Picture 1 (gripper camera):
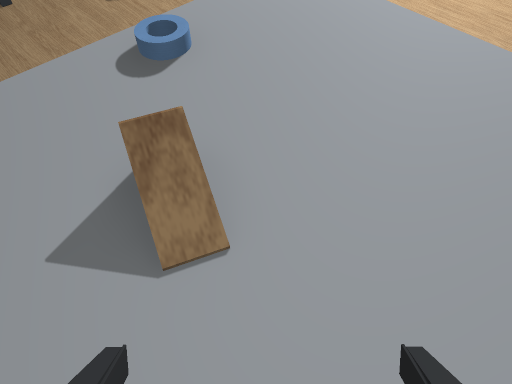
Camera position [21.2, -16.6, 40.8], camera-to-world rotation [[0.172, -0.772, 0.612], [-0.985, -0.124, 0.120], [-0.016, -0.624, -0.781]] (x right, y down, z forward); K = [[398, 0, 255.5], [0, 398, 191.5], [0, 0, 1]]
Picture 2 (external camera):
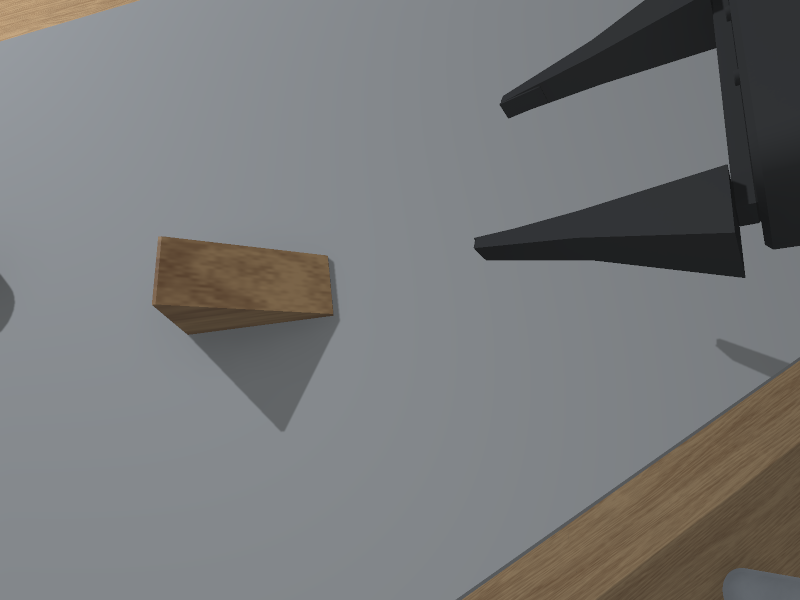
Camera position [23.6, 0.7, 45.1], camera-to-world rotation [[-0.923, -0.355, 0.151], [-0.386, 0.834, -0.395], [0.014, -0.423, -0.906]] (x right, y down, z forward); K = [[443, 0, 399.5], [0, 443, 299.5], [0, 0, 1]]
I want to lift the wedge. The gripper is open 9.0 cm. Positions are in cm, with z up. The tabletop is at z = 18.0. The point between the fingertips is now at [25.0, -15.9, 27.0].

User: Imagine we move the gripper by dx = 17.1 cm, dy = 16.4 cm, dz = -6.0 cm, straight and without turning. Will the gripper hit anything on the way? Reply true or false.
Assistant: true

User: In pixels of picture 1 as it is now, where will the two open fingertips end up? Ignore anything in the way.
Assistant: [28, 114] and [145, 112]

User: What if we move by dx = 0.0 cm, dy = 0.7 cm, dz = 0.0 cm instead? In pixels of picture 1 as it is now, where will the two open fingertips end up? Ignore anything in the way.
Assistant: [108, 355] and [379, 355]

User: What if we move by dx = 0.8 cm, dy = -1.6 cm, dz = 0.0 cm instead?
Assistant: [180, 343] and [447, 343]

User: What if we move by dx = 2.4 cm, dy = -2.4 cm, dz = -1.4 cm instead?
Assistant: [219, 316] and [452, 315]

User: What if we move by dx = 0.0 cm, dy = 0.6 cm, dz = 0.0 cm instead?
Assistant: [110, 355] and [381, 355]
